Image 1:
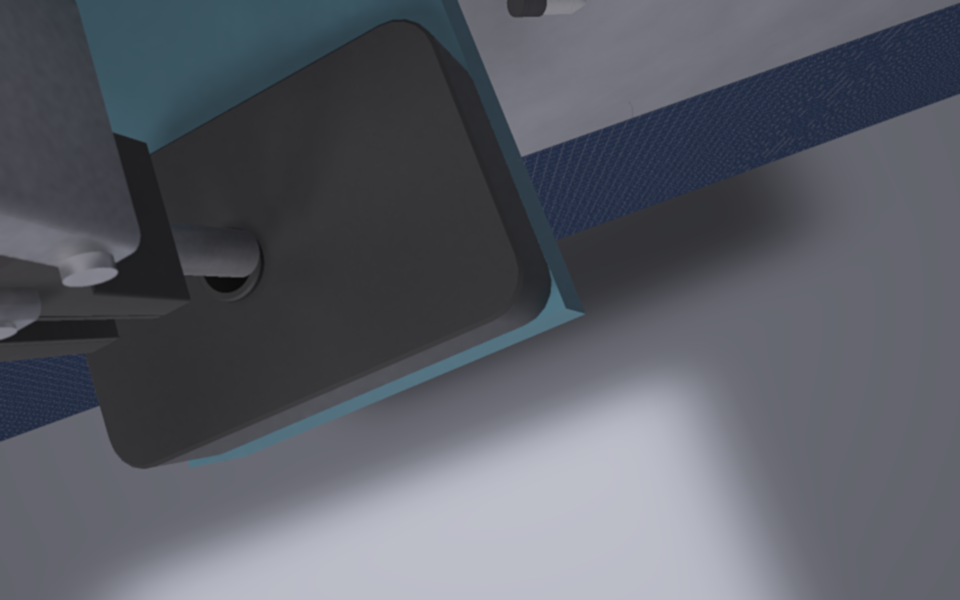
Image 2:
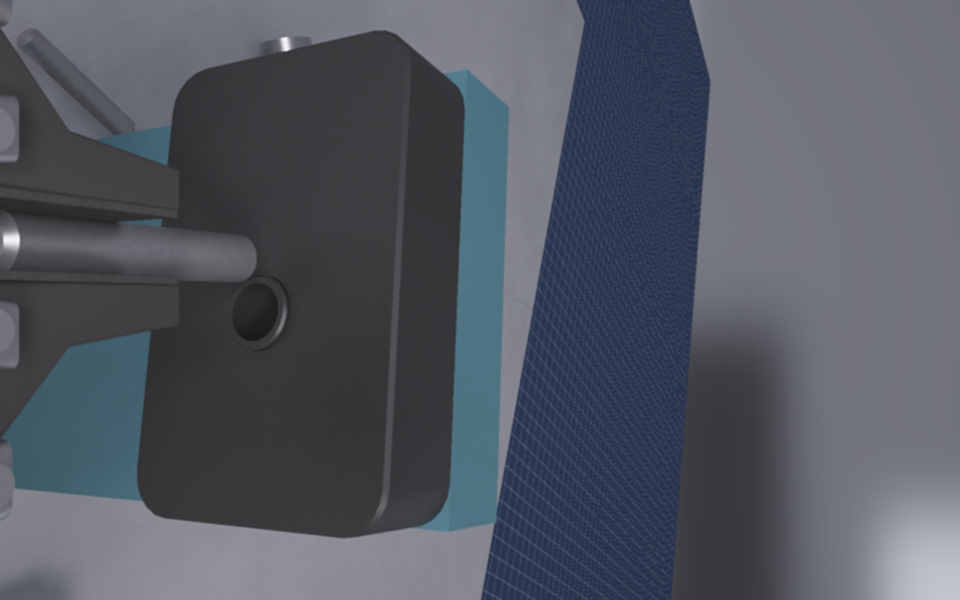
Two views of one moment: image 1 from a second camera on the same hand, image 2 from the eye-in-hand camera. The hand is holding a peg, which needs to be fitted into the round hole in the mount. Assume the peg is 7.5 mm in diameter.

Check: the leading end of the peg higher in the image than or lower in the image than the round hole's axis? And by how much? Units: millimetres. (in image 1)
higher, 2.3 mm

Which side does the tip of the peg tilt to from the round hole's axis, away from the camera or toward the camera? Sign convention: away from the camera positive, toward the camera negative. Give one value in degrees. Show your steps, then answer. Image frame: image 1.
If it were straight, the peg would be seen about 35° from end-on
It's seen about 42° from end-on
Its back end leans 42 - 35 = 7° away from the camera, so its tip points toward the camera
Answer: -7

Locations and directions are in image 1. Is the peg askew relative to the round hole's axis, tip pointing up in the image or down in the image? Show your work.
Tip at (245, 253)
10 mm back along its center line: (198, 250)
If it were straight, that would be at (206, 245)
The difference has a component of 5.8 px down in the image
At about 6.72 px/mm, that's 5.8 / 6.72 = 0.9 mm
Its back end leans asin(0.9 / 10) = 5° that way, so its tip points up in the image
Answer: up

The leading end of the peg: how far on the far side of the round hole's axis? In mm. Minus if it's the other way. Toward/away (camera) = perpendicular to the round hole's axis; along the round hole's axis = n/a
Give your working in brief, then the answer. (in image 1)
Image 1: tip at (245, 253), round hole at (226, 264)
Image 2: tip at (243, 258), round hole at (254, 311)
Let g be the gap along the axis, d the offset away from image 1's camera, and s the offset downward in image 1
s ≈ -2.3 mm
In image 1 it looks -2.6 mm out along the axis: 0.59 g + 0.81 d + 0.01 s = -2.6
In image 2 it looks -7.9 mm across the axis (down is positive): 0.93 d + 0.37 s = -7.9
Solving: g = 6.0 mm, d = -7.6 mm
Answer: -7.6

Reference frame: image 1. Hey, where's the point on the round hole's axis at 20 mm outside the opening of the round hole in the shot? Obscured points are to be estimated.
(144, 249)

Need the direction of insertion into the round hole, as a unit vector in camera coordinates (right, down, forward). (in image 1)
[0.31, 0.06, 0.95]

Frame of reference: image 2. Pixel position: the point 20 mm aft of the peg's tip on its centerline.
(141, 251)

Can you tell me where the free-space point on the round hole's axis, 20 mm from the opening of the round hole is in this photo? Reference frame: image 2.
(160, 291)

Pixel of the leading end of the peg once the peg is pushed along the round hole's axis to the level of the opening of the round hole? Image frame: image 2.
(268, 266)

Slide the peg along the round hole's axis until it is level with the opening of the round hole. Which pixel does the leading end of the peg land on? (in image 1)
(267, 258)
